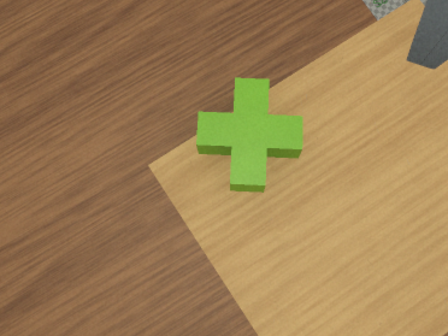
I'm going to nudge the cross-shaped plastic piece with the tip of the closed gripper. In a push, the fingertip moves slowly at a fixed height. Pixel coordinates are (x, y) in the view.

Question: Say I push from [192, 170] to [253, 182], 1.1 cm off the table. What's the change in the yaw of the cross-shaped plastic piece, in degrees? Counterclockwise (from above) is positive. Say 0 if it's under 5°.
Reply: 27
